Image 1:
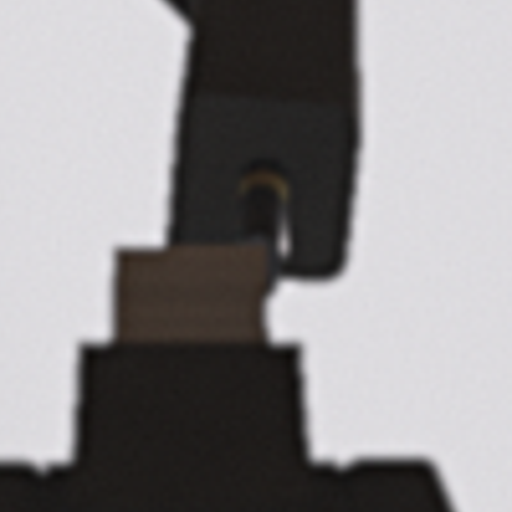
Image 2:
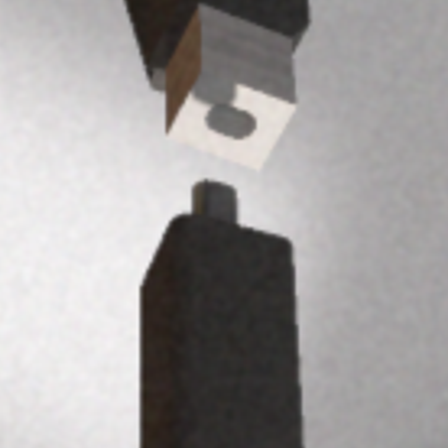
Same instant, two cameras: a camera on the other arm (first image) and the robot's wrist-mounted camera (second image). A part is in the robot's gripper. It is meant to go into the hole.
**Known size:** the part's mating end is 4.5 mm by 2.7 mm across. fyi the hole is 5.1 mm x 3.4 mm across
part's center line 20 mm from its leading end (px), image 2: (217, 343)
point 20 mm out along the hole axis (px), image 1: (187, 165)
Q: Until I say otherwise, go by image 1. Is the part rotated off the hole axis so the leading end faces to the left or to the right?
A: left
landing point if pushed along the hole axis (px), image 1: (260, 324)
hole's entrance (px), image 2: (231, 121)
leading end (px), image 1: (257, 270)
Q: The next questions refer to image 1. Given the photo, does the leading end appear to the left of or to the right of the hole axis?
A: right
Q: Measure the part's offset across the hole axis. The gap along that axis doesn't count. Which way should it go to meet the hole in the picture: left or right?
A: Left
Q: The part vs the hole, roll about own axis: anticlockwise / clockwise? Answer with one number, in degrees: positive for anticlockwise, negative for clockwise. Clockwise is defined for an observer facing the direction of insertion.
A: 5
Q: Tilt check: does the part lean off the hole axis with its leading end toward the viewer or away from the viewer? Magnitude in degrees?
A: 1 degree toward
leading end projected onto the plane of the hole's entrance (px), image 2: (213, 152)
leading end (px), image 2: (214, 192)
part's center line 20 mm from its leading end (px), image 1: (266, 126)
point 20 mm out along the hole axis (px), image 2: (236, 255)
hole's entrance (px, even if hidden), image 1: (189, 326)
